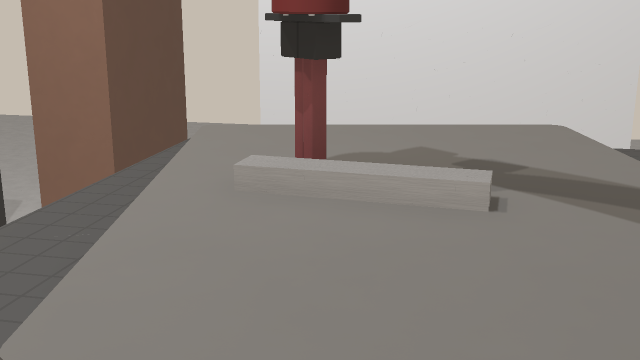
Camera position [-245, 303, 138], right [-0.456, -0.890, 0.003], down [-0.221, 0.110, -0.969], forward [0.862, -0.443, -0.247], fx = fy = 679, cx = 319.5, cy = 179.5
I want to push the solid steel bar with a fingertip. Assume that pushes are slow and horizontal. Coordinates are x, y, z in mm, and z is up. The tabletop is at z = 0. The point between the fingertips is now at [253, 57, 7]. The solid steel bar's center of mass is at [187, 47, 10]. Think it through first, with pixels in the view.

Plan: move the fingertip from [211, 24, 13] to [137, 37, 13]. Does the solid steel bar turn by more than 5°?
Center of mass: [360, 181]
Path: [369, 167] to [408, 191]
Looking along the push, its line passes 18 mm left of the center of mass.
Pushing on the left turns it clockwise.
Answer: Yes.
